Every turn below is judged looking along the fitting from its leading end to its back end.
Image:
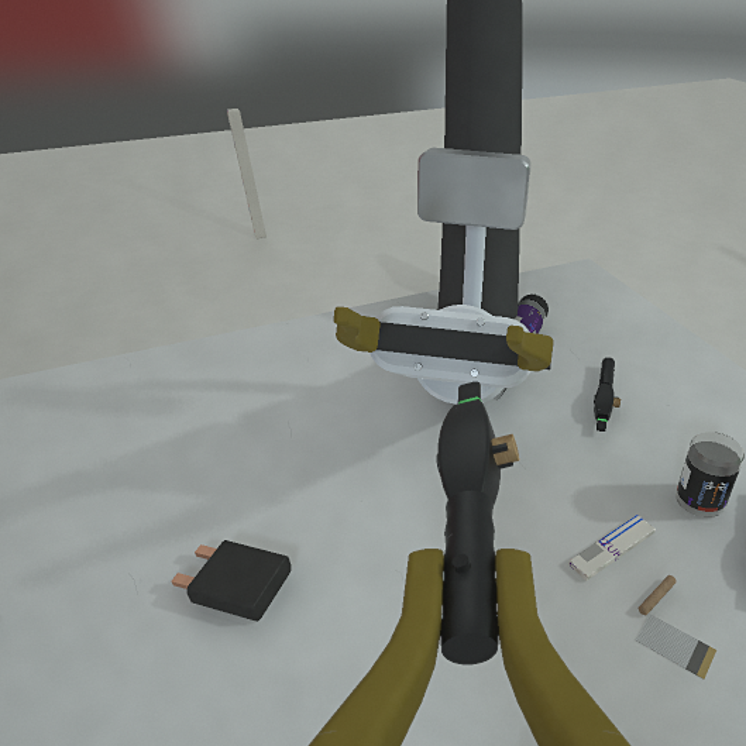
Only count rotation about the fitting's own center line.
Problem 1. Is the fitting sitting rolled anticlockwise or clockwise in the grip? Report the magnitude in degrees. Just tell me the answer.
17 deg clockwise
